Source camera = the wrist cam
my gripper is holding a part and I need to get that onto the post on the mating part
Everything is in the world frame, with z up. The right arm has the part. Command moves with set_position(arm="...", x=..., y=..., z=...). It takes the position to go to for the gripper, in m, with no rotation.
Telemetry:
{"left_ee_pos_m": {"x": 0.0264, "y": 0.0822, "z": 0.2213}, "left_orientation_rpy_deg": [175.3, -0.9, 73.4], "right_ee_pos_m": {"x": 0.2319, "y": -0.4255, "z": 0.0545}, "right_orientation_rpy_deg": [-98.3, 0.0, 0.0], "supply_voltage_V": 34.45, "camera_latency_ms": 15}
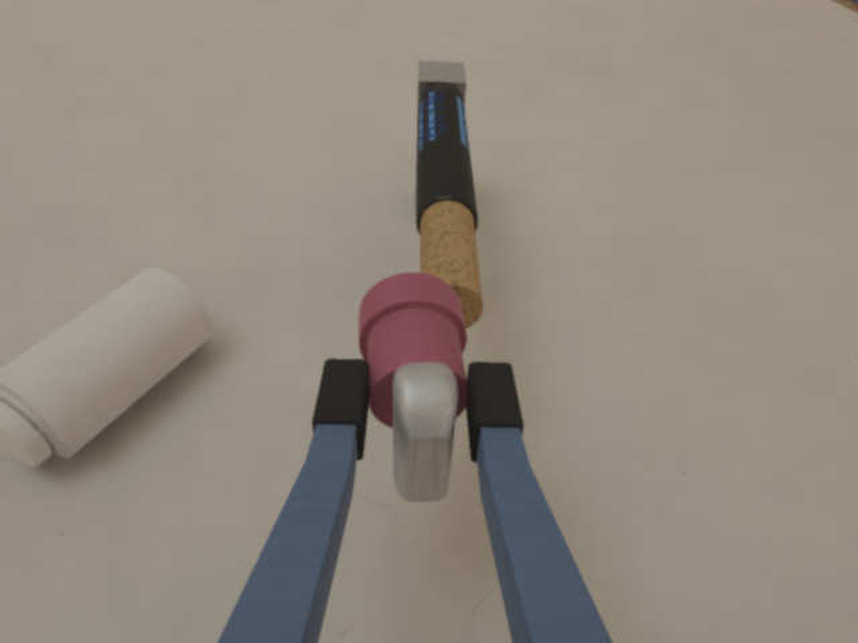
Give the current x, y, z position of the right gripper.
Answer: {"x": 0.2319, "y": -0.4255, "z": 0.0545}

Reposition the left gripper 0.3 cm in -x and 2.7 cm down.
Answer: set_position(arm="left", x=0.0234, y=0.0822, z=0.1943)
